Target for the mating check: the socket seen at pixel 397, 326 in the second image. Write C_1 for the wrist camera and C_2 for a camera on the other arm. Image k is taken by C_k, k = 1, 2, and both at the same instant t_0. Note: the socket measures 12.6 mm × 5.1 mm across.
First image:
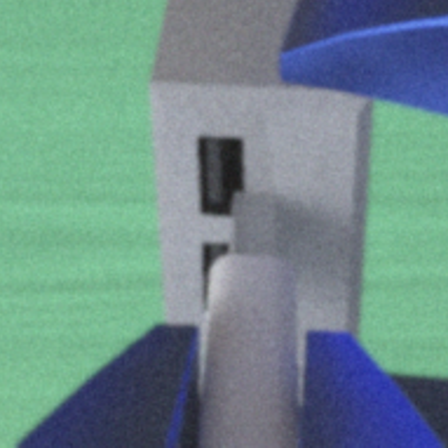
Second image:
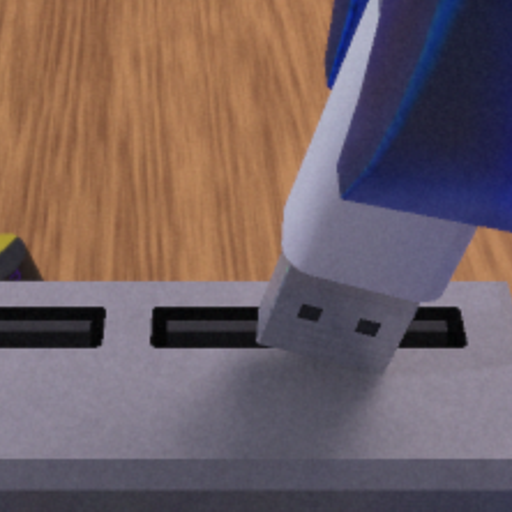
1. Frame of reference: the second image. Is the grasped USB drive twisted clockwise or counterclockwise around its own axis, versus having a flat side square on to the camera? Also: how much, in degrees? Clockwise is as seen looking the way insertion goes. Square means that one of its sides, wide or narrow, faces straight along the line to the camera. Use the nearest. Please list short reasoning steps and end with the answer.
Across its tip, its midline runs from (257, 324) to (383, 356)
Square to the camera, that would run from (261, 309) to (380, 373)
So it's rolled about 18° counterclockwise
So: 18 degrees counterclockwise
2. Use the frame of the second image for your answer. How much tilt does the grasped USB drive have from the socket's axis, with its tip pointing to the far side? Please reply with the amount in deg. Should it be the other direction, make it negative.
2
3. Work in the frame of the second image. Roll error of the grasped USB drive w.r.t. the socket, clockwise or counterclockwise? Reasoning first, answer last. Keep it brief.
Across its tip, its midline runs from (257, 324) to (383, 356)
Matched to the socket, that would run from (256, 329) to (382, 352)
So it's rolled about 5° clockwise
So: clockwise
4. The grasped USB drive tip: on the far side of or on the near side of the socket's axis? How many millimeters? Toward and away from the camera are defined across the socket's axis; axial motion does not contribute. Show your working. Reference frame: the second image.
The second image: tip at (320, 340), socket at (397, 326)
The first image: tip at (250, 238), socket at (221, 177)
Let g be the gap along the axis, d the offset away from the second image's camera, and s the offset to the right in the second image
s ≈ -7.0 mm
In the second image it looks -2.2 mm out along the axis: 0.69 g + 0.72 d + 0.03 s = -2.2
In the first image it looks 4.1 mm across the axis (right is positive): -1.0 d + 0.03 s = 4.1
Solving: g = 1.6 mm, d = -4.3 mm
So: 4.3 mm to the near side
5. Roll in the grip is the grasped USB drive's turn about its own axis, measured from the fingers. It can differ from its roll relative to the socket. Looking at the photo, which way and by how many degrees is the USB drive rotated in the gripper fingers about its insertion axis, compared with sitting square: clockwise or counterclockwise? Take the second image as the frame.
clockwise, 4°
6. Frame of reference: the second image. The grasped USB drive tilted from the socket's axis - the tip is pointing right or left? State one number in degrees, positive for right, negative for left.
-15
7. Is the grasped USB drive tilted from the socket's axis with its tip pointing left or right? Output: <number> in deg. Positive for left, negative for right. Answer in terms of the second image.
15
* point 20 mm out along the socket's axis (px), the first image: (198, 341)
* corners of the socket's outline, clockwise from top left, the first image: (196, 135), (244, 137), (245, 217), (199, 215)
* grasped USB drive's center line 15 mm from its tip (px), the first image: (248, 332)
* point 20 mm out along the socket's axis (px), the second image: (412, 159)
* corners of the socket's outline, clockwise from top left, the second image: (328, 306), (459, 306), (468, 347), (332, 347)
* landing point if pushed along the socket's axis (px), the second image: (319, 354)
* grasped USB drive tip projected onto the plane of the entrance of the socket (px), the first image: (252, 225)
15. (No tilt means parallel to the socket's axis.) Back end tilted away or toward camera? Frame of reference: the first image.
toward
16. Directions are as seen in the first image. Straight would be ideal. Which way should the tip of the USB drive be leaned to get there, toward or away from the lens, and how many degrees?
Toward the lens, 15°
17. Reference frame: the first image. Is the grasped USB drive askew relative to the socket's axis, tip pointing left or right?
left
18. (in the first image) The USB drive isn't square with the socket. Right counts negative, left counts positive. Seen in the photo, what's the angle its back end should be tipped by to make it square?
3°
